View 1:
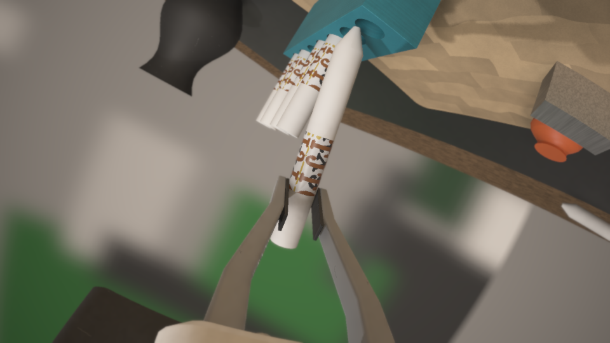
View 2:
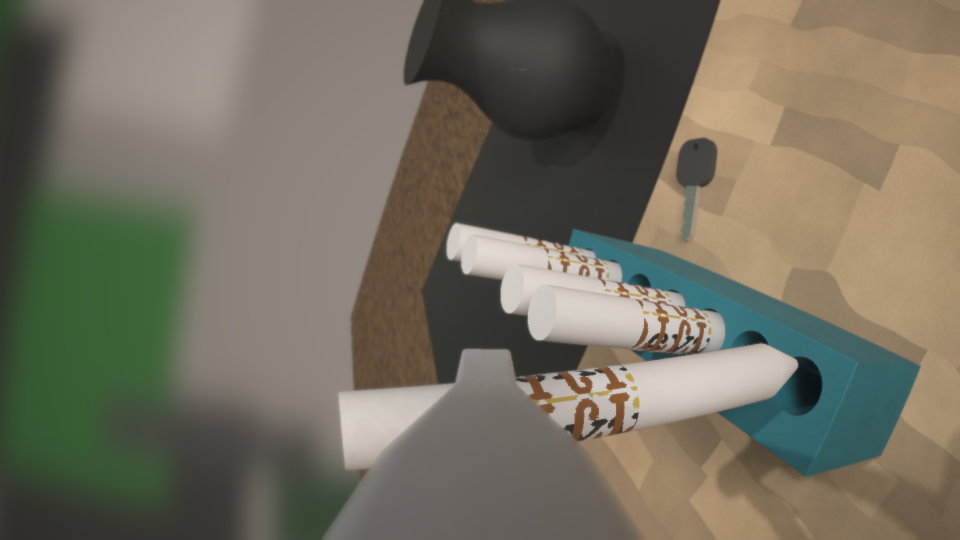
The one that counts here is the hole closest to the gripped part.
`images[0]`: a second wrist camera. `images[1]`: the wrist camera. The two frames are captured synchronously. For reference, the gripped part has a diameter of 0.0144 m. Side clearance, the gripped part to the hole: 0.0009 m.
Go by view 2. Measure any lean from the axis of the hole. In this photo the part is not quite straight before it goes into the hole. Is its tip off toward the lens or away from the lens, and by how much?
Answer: Toward the lens, 7.3°
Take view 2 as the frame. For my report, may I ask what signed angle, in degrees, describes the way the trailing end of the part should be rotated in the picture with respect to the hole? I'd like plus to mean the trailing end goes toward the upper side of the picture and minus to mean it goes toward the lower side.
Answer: +9.8°
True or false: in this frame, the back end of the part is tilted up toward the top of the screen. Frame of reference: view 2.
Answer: False
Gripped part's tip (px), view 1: (356, 27)
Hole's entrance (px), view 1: (369, 29)
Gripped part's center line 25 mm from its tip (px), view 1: (341, 74)
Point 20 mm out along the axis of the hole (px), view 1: (351, 61)
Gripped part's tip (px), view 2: (792, 364)
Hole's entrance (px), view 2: (797, 386)
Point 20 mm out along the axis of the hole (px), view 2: (756, 385)
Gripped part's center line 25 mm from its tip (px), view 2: (729, 378)
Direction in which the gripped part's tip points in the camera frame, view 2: [0.96, -0.03, 0.29]
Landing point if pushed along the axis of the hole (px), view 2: (797, 364)
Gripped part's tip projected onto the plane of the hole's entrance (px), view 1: (359, 24)
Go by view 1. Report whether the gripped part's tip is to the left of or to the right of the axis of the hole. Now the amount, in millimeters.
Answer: Left, 6 mm
